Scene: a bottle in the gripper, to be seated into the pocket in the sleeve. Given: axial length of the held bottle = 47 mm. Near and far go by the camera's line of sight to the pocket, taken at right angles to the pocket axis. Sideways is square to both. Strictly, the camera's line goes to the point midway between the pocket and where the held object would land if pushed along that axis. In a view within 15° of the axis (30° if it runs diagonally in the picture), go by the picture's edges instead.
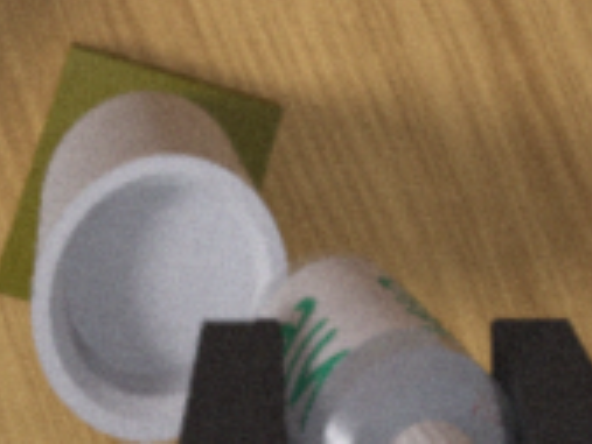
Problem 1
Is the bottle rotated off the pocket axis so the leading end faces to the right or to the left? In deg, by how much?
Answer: Left, 4.1 deg

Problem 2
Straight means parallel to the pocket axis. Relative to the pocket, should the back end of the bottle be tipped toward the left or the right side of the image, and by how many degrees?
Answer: Toward the left side, 4.1 degrees

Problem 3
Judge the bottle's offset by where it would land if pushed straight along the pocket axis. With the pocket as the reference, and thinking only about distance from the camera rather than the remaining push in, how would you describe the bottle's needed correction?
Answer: Closer to the camera

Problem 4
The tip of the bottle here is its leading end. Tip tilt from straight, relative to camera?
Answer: 2.0° toward the camera.

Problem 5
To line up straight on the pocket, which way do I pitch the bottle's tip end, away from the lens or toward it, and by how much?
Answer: Away from the lens, 2.0°
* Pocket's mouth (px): (162, 294)
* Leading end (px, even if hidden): (325, 339)
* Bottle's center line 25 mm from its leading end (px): (393, 434)
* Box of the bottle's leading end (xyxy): [256, 260, 391, 420]
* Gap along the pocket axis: 11.7 mm
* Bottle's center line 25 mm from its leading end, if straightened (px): (375, 435)
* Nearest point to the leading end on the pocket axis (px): (169, 328)
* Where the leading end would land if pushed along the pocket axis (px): (306, 304)
